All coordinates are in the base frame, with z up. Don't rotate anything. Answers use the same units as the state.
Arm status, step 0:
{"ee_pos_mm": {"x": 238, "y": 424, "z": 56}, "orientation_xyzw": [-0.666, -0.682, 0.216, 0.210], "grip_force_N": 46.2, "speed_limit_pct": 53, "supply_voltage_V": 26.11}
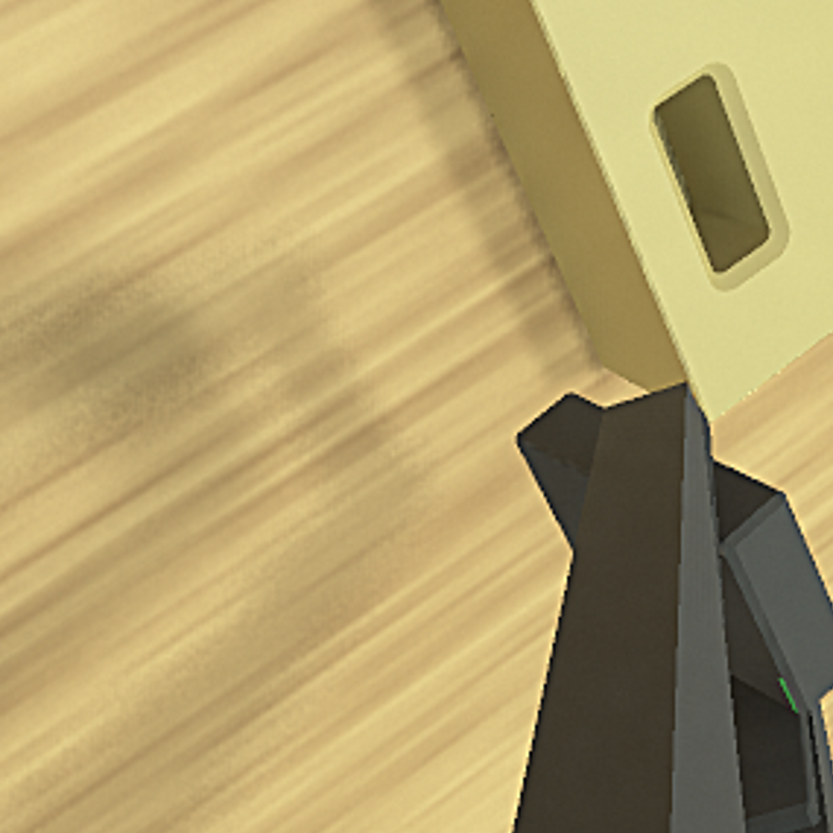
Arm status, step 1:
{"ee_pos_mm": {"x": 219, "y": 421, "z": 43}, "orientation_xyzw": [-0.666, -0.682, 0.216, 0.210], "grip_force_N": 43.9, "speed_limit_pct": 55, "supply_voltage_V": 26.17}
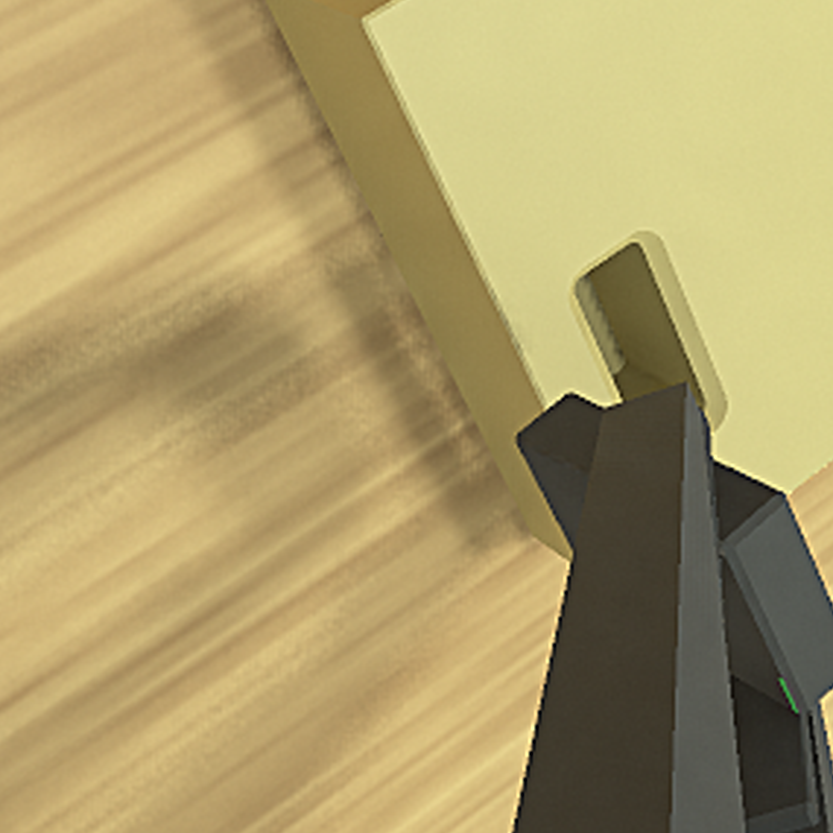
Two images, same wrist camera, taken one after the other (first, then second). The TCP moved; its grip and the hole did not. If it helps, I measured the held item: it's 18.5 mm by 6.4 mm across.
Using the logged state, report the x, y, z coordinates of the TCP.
{"x": 219, "y": 421, "z": 43}
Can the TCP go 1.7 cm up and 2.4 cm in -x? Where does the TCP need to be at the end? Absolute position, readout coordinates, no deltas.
{"x": 195, "y": 421, "z": 60}
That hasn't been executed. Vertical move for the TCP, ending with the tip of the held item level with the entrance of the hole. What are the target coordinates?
{"x": 219, "y": 421, "z": 33}
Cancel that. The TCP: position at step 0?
{"x": 238, "y": 424, "z": 56}
